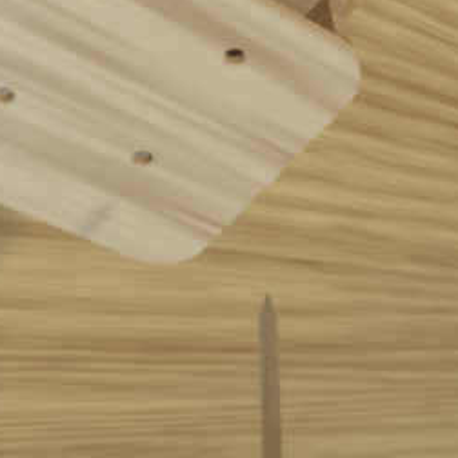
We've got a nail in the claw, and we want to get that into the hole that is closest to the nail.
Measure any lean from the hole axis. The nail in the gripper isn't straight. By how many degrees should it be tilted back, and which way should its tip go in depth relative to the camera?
2°, tip toward the camera

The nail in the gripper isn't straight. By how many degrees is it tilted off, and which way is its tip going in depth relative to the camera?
2°, tip away from the camera

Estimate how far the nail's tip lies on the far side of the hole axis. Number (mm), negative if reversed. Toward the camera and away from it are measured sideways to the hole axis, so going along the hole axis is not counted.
-2

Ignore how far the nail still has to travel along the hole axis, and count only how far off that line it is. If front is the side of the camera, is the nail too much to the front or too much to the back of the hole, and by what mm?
Too much to the front, 2 mm.

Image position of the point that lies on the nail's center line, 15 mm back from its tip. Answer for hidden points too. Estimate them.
(271, 417)

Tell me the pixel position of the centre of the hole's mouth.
(234, 58)

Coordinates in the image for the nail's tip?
(267, 294)

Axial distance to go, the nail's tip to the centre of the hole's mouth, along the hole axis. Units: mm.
42 mm

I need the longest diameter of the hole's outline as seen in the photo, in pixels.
21 px

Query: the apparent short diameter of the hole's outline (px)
16 px

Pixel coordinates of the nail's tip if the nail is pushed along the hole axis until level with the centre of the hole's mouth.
(244, 45)

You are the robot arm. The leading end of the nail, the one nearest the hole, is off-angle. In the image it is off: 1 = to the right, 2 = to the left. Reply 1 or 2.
1

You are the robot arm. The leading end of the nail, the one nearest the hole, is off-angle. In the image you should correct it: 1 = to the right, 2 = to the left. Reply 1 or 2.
2

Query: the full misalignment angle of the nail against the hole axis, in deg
3 degrees
